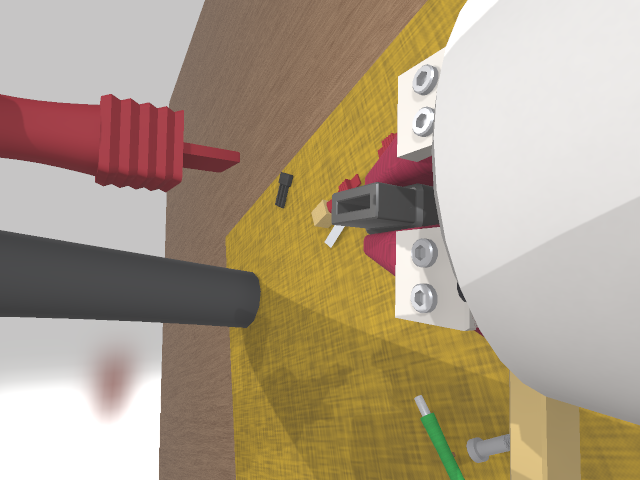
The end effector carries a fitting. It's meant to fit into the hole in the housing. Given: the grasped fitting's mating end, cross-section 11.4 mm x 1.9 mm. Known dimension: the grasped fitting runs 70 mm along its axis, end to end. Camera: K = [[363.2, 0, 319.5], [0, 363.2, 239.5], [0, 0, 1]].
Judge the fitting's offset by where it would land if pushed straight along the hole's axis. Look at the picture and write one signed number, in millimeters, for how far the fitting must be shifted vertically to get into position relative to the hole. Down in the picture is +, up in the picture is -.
+4.6 mm
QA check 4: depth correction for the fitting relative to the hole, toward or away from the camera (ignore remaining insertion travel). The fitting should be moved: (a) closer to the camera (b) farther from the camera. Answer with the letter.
a
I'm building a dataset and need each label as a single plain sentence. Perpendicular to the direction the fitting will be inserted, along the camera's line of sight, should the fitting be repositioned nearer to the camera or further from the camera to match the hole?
It should be repositioned nearer to the camera.
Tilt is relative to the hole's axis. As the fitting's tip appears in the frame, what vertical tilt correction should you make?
Tip tilted down
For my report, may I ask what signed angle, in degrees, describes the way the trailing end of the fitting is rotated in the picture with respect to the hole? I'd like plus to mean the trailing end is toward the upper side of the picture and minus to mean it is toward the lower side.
-2°
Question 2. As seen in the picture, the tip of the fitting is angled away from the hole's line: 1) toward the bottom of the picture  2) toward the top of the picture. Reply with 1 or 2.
2
